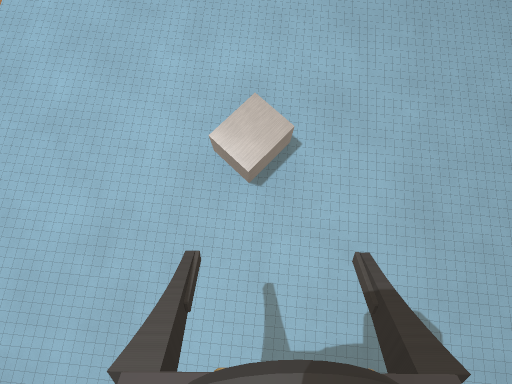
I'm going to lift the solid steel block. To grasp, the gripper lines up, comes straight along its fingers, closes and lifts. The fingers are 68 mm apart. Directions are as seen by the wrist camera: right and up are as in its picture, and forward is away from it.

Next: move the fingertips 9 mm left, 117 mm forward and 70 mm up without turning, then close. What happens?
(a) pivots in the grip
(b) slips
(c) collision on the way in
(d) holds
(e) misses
c

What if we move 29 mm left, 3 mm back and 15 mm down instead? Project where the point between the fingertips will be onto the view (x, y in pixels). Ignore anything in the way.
[211, 291]

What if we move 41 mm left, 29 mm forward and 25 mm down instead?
[197, 289]

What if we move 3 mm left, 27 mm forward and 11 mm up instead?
[268, 224]
